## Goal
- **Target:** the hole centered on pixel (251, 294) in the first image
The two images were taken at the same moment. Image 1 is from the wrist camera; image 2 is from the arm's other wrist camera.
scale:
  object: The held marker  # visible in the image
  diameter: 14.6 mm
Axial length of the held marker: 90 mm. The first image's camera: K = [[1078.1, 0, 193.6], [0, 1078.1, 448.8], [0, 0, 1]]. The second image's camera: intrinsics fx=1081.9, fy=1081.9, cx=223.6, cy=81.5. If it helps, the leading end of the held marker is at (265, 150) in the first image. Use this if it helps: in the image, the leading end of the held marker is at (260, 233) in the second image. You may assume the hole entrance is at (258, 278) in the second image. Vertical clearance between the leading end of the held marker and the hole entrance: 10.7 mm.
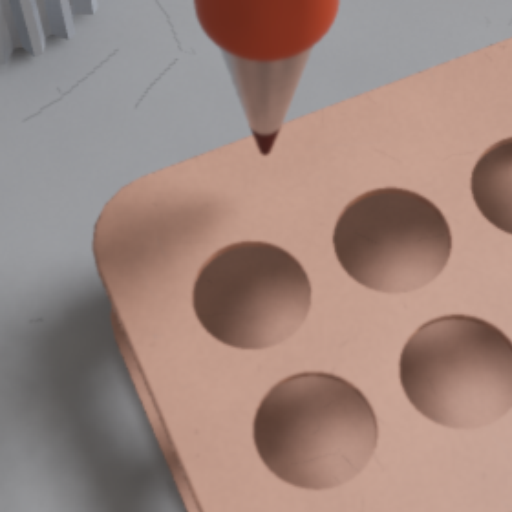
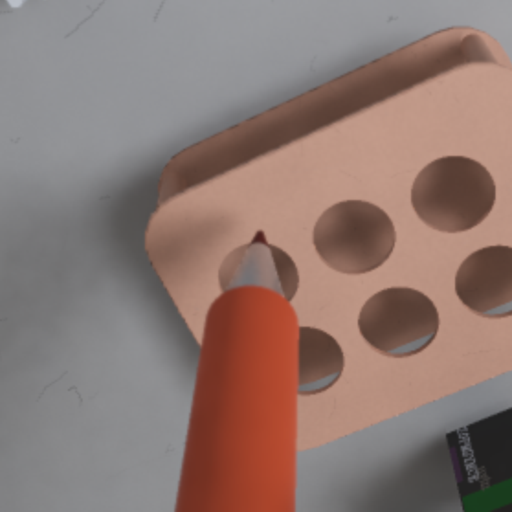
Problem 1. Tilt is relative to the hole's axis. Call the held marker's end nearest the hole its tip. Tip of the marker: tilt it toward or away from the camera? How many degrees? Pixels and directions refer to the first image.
Toward, 2.7°

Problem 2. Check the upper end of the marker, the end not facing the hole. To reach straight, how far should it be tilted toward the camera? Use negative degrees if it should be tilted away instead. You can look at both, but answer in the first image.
-2.7°

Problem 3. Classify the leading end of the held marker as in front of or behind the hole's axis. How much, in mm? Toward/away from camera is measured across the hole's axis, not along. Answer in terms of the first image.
15.0 mm behind

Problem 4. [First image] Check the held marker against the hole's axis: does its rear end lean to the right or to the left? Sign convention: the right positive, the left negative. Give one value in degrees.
-1.3

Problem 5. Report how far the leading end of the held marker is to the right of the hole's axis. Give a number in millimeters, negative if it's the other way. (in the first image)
0.8

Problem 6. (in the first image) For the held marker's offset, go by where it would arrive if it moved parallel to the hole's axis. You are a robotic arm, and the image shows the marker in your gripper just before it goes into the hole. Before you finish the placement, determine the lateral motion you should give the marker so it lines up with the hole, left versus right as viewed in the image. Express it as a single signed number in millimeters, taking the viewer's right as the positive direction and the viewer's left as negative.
-0.8 mm
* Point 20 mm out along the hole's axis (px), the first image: (254, 218)
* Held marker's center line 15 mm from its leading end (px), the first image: (265, 81)
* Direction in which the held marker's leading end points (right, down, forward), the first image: [0.06, 0.25, 0.97]
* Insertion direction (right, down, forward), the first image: [0.03, 0.30, 0.95]
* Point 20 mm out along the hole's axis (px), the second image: (255, 333)
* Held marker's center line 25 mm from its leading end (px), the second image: (253, 310)
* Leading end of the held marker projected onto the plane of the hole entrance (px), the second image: (261, 208)
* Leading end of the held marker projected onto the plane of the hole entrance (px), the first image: (262, 194)
